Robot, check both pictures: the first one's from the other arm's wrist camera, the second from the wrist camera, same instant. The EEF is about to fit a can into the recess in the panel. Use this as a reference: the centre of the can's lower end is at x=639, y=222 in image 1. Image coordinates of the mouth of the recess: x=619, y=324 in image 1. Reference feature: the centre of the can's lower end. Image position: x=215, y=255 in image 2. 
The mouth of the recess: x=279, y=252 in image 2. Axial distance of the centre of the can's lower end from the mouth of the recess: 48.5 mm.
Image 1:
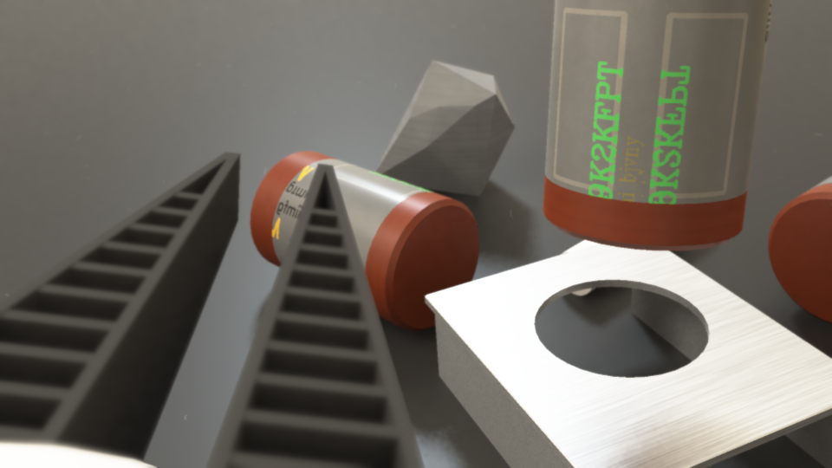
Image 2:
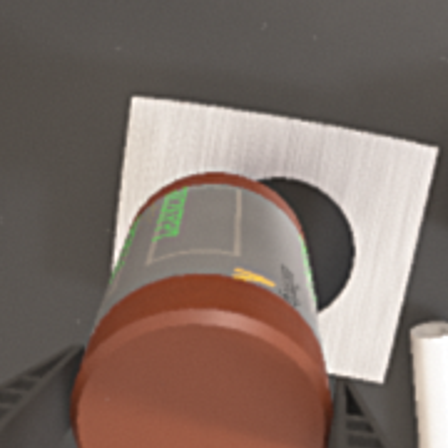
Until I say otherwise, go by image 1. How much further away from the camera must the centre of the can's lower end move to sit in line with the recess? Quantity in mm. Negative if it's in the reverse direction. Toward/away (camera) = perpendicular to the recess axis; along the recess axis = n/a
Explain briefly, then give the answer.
Image 1: leading end at x=639, y=222, recess at x=619, y=324
Image 2: leading end at x=215, y=255, recess at x=279, y=252
Let g be the gap along the axis, d the offset away from image 1's camera, and s the offset to the right in image 1
s ≈ 4.1 mm
In image 1 it looks 29.4 mm out along the axis: 0.82 g + 0.57 d = 29.4
In image 2 it looks -18.2 mm across the axis (right is positive): 0.87 d - 0.49 s = -18.2
Solving: g = 48.8 mm, d = -18.6 mm
Final answer: 18.6

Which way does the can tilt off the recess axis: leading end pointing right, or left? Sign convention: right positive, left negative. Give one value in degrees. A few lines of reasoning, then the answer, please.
Leading end at x=639, y=222
50 mm back along its center line: x=656, y=44
If it were straight, that would be at x=650, y=51
The difference has a component of 6.3 px right
At about 3.93 px/mm, that's 6.3 / 3.93 = 1.6 mm
Its rear end leans asin(1.6 / 50) = 2° that way, so its leading end points left
Final answer: -2

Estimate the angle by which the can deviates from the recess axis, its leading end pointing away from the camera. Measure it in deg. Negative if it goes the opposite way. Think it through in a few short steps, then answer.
If it were straight, the can would be seen about 62° from end-on
It's seen about 74° from end-on
Its rear end leans 74 - 62 = 12° away from the camera, so its leading end points toward the camera
Final answer: -12

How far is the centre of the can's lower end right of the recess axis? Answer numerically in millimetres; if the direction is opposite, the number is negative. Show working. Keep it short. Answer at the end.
Leading end at x=639, y=222, recess at x=619, y=324
Gap along the axis ≈ 48.5 mm
Pushed straight in, it lands at x=631, y=359
Its miss has a component of 13.2 px right
Scale that way ≈ 3.2 px/mm
Offset = 13.2 / 3.2 = 4.1 mm
Final answer: 4.1
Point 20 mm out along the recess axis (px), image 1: x=622, y=272
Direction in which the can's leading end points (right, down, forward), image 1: [-0.01, 0.95, 0.30]
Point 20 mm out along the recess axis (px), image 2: x=274, y=266
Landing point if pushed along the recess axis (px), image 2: x=236, y=223

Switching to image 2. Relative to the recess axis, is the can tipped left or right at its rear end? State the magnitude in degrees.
6° right

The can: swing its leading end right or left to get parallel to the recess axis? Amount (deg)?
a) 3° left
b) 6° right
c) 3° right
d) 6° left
b
